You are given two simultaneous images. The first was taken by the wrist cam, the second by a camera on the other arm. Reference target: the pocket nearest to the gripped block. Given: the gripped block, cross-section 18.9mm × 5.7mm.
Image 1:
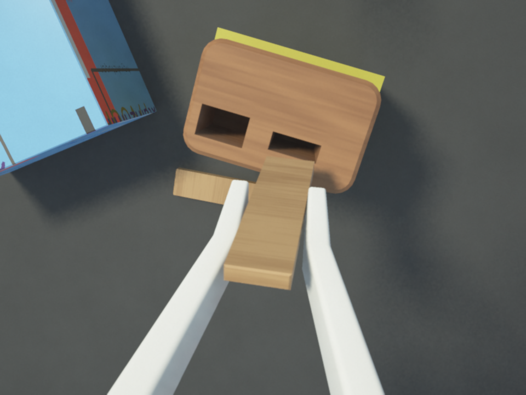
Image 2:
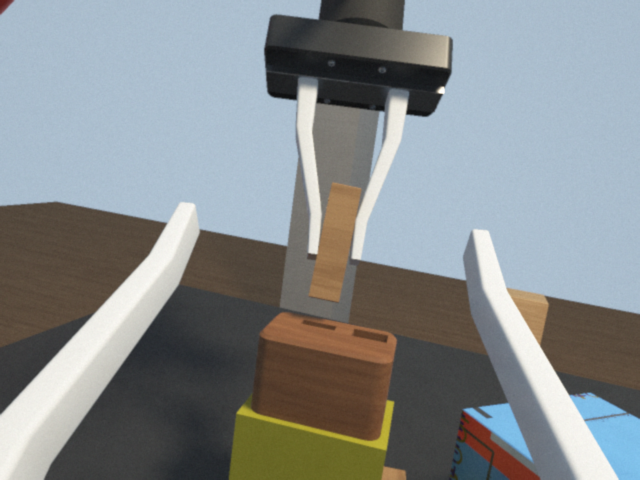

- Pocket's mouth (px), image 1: [294, 147]
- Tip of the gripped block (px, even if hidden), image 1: [290, 164]
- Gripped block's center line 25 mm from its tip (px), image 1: [281, 194]
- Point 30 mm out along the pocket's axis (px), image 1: [292, 159]
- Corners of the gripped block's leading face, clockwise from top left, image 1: [268, 156], [313, 161], [312, 172], [267, 167]
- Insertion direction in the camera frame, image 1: [0.09, -0.25, 0.96]
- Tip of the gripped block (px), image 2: [323, 299]
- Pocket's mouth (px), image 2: [318, 325]
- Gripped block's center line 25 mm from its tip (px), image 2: [331, 260]
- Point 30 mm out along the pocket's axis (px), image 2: [325, 277]
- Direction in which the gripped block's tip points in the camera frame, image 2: [-0.20, 0.97, -0.10]
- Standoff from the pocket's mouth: 15 mm
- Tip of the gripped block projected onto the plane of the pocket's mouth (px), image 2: [320, 322]
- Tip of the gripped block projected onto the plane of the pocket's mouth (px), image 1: [291, 158]
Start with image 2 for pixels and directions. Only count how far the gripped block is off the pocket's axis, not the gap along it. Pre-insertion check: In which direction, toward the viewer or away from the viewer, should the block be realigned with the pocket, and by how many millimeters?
Toward the viewer, 5 mm
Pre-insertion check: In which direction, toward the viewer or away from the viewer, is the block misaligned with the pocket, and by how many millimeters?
Away from the viewer, 5 mm
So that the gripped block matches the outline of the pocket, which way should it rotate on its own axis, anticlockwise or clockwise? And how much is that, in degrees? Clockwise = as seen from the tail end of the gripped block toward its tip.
12° clockwise
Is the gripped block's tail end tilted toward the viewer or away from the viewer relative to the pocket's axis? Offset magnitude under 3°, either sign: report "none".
Away
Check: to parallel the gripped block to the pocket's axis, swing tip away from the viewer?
Yes
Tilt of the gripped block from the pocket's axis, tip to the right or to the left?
Left
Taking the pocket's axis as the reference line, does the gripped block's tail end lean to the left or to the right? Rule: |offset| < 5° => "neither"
neither
